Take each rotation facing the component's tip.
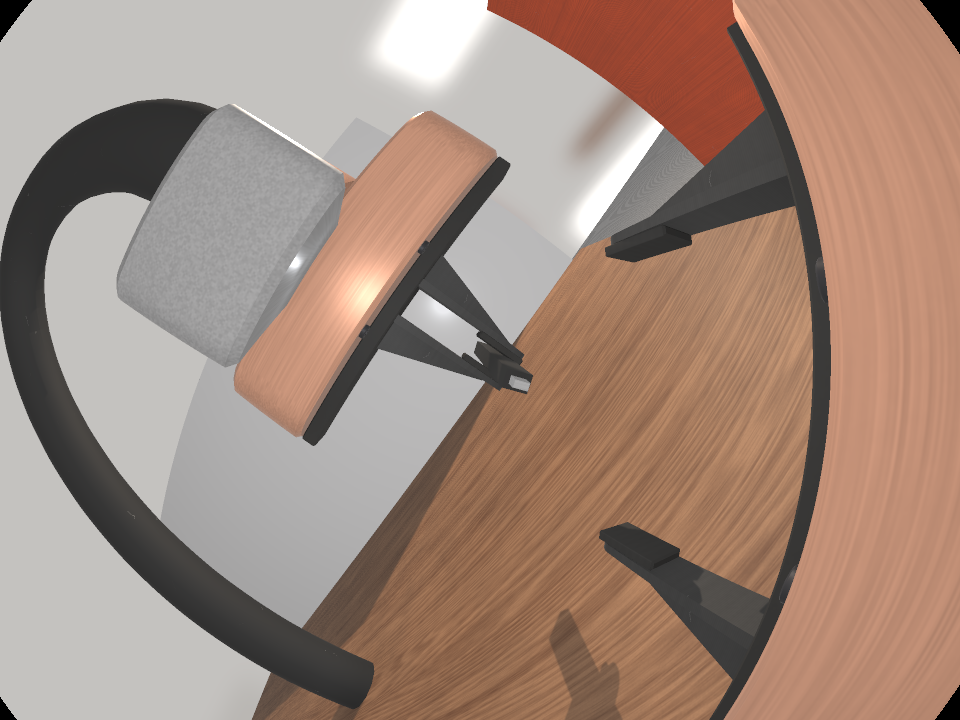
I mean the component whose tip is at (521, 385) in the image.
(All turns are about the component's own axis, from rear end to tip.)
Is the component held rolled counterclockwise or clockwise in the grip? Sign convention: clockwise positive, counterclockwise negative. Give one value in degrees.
-18.6
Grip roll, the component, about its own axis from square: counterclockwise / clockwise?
counterclockwise
